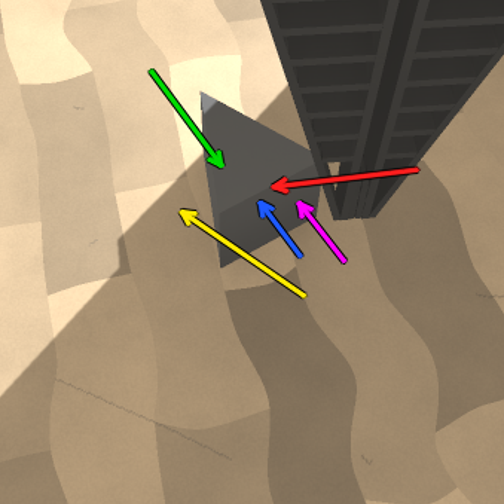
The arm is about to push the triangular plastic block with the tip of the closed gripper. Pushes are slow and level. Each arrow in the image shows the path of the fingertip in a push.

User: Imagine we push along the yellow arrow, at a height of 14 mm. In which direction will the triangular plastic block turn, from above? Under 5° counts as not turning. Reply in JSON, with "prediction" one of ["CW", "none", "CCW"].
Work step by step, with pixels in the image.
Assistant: The push goes from [304, 295] to [182, 212].
In the image, it goes mostly left.
The center of mass is at [246, 182]. Projected to the push's height, it's at [246, 189].
The push's line passes below the center of mass.
Pushing left, below the center of mass, turns it clockwise.
Answer: {"prediction": "CW"}
